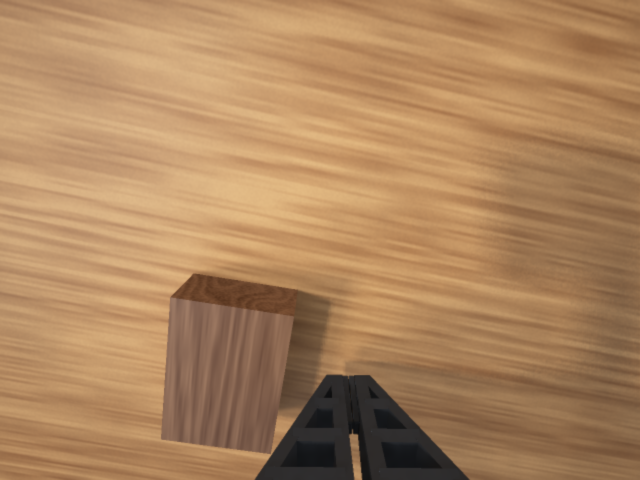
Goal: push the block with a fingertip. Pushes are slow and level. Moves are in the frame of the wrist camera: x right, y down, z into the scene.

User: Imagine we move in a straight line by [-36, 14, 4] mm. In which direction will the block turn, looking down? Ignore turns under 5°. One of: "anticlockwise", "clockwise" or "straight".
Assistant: clockwise

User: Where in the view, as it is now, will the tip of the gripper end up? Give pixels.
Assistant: [229, 422]

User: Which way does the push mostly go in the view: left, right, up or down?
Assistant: left

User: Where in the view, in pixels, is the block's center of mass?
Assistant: [231, 362]

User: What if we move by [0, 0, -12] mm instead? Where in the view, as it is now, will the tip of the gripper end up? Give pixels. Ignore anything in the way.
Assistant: [351, 398]
